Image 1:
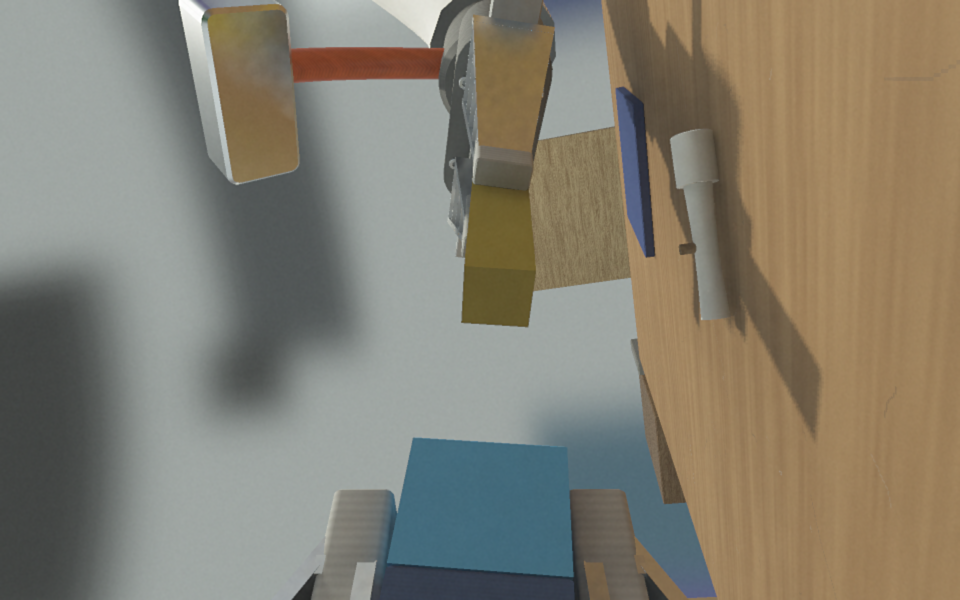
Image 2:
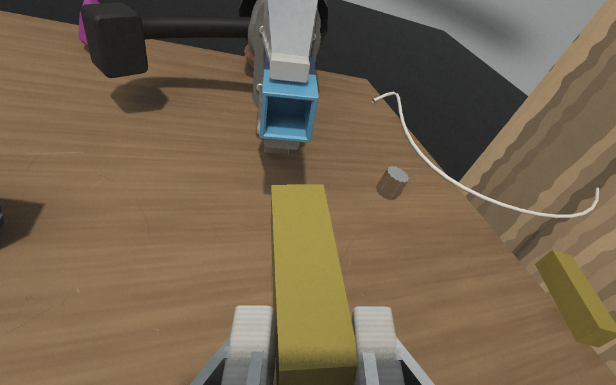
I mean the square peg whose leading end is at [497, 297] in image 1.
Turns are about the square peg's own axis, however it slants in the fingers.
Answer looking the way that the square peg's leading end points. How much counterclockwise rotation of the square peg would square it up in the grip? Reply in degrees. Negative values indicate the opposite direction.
4.9
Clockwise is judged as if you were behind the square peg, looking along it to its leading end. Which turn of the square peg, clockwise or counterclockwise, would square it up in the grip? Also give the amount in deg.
4.9° counterclockwise
